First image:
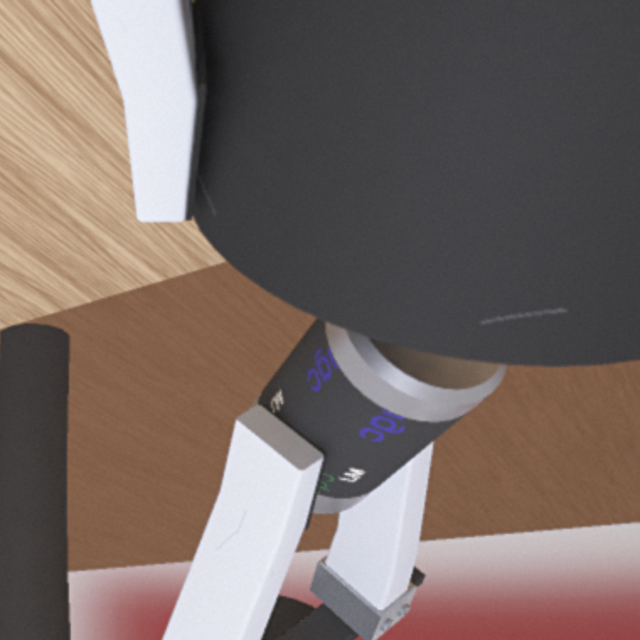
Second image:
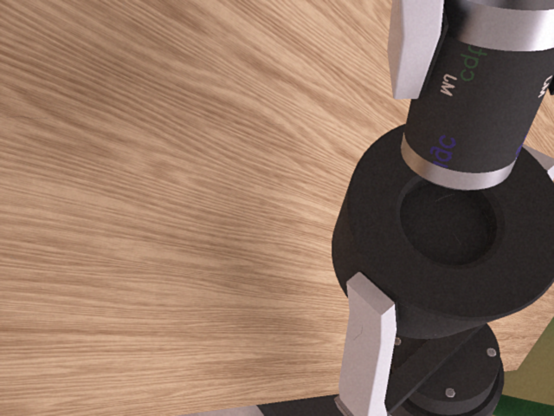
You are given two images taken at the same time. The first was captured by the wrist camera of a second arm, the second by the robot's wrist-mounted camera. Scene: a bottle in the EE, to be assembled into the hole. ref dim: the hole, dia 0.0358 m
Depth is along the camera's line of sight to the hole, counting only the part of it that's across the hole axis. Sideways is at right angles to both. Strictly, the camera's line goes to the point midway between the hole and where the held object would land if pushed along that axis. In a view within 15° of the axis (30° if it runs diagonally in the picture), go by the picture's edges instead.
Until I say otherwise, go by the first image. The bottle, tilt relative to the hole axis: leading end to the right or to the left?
Right

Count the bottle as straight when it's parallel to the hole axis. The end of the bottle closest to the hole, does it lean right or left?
It leans right.

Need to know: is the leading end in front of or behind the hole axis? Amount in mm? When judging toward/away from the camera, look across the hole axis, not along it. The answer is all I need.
11 mm behind

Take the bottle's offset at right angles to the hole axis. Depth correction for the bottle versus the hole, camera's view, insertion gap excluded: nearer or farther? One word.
nearer

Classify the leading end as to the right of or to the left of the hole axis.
Left

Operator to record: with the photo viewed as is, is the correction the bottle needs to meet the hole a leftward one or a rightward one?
Rightward

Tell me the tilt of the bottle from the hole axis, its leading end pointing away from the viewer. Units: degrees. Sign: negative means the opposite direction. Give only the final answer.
-12.3

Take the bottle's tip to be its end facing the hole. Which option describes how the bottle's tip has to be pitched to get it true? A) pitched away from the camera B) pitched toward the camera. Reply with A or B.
A

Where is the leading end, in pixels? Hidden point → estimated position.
(430, 319)

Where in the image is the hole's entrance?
(488, 205)

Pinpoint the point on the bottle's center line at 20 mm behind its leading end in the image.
(377, 376)

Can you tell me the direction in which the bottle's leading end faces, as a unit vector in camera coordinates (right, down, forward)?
[0.22, -0.48, -0.85]

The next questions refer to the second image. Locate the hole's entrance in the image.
(450, 216)

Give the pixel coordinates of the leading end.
(453, 159)

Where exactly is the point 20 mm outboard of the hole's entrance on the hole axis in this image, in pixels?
(471, 194)

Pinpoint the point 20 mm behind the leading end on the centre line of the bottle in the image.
(471, 103)

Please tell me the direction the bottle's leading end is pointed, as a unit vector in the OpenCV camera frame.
[0.02, 0.72, 0.70]

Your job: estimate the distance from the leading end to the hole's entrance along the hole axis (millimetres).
29

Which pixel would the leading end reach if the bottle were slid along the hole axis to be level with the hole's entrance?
(425, 196)

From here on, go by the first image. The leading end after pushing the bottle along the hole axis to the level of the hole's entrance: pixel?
(473, 170)
